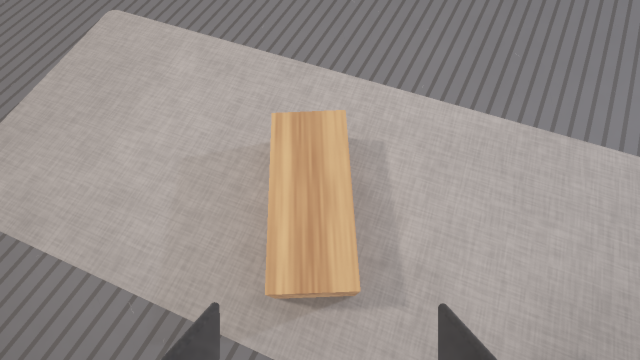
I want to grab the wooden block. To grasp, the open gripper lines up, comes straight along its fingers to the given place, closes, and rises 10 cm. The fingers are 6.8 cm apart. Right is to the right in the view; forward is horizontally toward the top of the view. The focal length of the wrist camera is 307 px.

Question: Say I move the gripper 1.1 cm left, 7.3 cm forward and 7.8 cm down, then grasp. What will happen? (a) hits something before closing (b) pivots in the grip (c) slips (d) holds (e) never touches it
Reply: e
